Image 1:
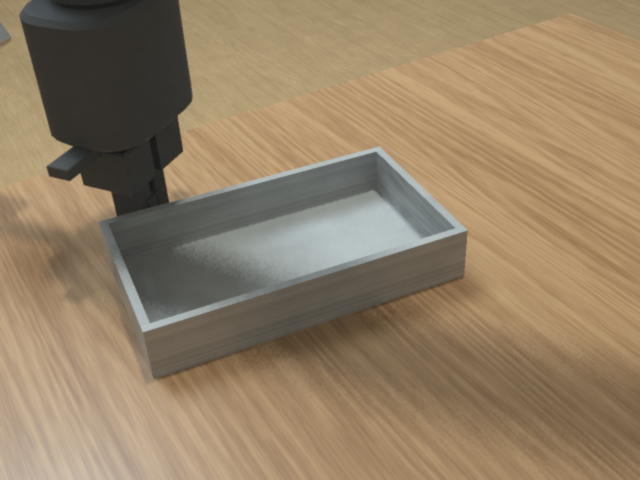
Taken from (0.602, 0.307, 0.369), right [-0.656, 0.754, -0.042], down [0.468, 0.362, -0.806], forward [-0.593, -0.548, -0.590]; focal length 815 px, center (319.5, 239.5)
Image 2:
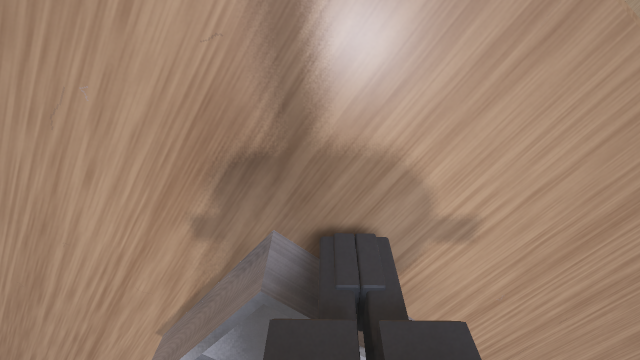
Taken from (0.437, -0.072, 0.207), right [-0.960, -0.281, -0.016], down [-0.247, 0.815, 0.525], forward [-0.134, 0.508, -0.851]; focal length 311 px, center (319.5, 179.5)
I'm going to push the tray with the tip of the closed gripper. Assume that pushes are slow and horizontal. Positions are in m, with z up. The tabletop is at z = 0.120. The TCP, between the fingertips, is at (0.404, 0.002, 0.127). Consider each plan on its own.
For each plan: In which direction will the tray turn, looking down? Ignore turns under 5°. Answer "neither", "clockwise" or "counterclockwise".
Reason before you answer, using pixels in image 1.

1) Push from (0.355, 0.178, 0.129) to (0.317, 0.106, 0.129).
Center of mass: (281, 256)
Path: (488, 311) to (408, 215)
Looking along the push, its line passes 0.071 m right of the center of mass.
Pushing on the right turns it counterclockwise.
Answer: counterclockwise

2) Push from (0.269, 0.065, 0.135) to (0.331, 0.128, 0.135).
Center of mass: (281, 256)
Path: (398, 144) to (426, 233)
Looking along the push, its line passes 0.071 m left of the center of mass.
Pushing on the left turns it clockwise.
Answer: clockwise
